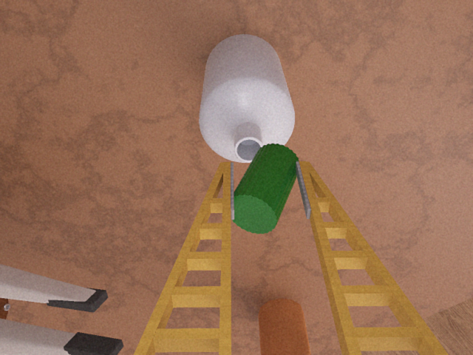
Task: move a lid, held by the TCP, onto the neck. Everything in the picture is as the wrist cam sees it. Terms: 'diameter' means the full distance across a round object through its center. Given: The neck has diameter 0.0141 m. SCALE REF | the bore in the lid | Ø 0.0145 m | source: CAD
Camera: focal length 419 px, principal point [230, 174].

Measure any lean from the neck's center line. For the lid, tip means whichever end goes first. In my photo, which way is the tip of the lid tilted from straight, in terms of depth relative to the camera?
Toward the camera
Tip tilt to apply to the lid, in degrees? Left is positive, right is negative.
+23°
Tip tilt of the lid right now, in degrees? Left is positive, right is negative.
-23°
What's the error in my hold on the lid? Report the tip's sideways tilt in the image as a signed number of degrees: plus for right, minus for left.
23°
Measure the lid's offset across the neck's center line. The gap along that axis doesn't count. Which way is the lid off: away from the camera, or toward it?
toward
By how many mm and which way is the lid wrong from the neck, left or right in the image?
12 mm right
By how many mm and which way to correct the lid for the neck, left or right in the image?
12 mm left
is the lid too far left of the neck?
no
